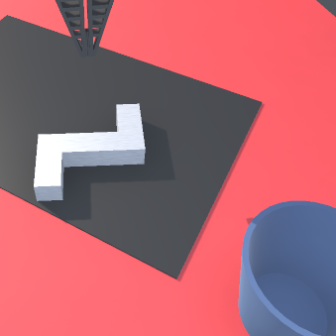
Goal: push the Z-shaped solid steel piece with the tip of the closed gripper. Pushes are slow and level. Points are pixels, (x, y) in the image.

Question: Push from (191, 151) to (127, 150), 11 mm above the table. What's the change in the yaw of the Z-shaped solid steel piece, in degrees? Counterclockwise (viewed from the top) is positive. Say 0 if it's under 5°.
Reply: 0

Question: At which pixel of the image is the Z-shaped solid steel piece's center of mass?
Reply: (91, 149)

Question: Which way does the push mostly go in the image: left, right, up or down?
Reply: left
